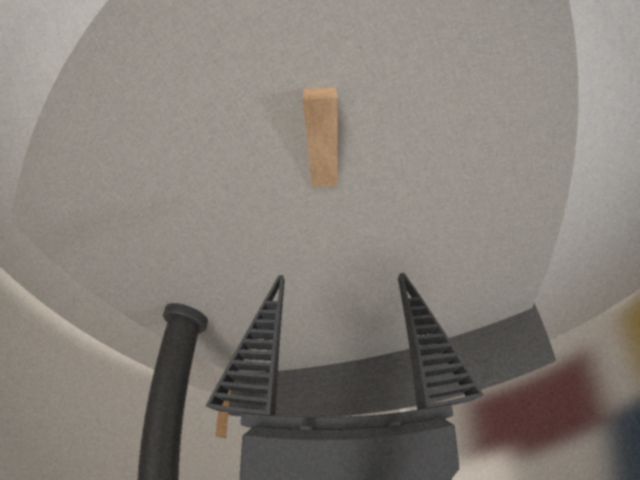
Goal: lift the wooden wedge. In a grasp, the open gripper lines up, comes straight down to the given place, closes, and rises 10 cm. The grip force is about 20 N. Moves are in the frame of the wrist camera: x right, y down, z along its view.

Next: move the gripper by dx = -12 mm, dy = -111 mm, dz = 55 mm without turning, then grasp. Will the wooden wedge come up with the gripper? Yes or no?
Yes
